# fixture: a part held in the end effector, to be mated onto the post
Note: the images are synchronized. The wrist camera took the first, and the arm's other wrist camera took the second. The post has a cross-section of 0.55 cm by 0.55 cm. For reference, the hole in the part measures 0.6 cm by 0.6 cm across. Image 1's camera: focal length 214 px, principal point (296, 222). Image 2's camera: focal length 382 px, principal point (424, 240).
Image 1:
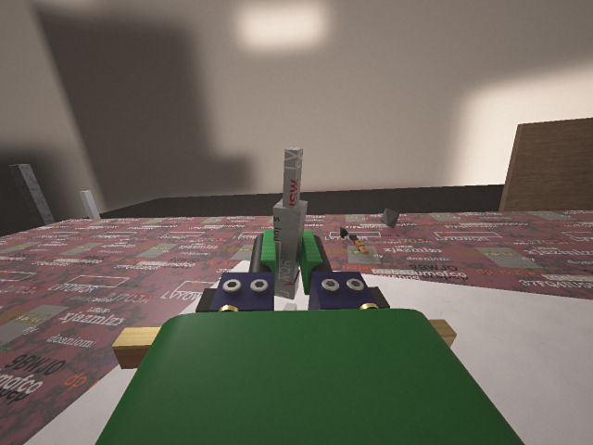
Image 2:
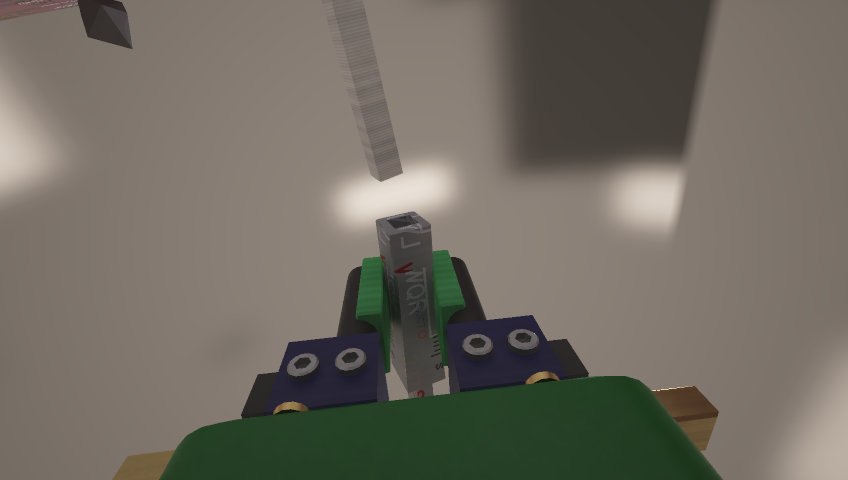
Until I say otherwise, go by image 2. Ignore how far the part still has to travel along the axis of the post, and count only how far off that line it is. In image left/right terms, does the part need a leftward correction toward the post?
Yes

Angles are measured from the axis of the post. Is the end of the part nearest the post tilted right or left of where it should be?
right

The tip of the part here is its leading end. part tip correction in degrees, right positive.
-8

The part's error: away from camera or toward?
Toward the camera.

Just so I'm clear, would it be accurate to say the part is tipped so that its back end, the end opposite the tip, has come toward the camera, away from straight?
Yes

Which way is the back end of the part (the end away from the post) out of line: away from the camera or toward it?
Toward it
